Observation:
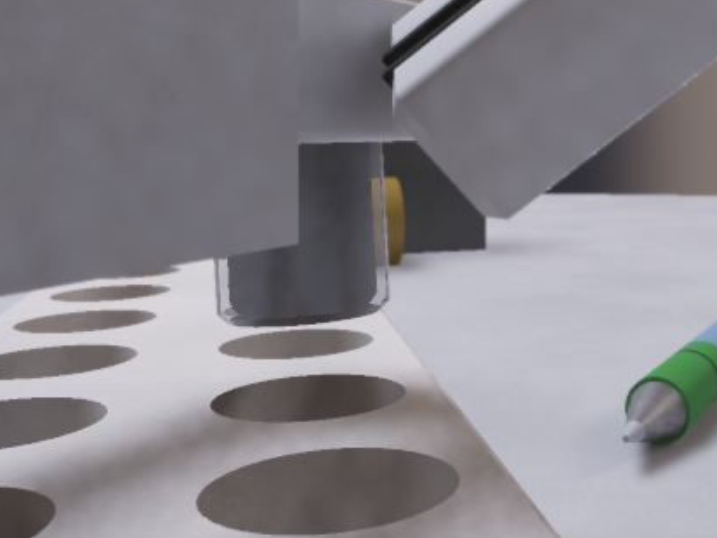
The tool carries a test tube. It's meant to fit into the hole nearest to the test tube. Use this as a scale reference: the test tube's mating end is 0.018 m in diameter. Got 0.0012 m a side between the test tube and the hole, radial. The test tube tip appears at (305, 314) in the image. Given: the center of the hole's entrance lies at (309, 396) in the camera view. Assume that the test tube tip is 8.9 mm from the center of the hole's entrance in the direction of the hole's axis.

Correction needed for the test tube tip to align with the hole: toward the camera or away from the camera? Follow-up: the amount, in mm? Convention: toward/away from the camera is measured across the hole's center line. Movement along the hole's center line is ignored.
Away, 0.6 mm
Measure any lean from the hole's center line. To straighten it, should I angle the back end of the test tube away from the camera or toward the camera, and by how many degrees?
Toward the camera, 2 degrees
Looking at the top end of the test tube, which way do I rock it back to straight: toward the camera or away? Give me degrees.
Toward the camera, 2°
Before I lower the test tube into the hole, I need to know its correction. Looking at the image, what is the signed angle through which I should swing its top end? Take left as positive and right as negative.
-2°
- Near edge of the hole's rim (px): (310, 421)
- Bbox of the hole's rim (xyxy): [210, 374, 405, 422]
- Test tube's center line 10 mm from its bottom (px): (300, 220)
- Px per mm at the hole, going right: 9.6
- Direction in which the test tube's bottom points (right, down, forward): [0.06, 1.00, -0.03]
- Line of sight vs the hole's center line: 76 degrees
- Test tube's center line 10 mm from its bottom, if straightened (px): (304, 220)
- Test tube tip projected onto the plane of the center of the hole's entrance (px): (306, 397)
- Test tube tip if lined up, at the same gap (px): (308, 313)
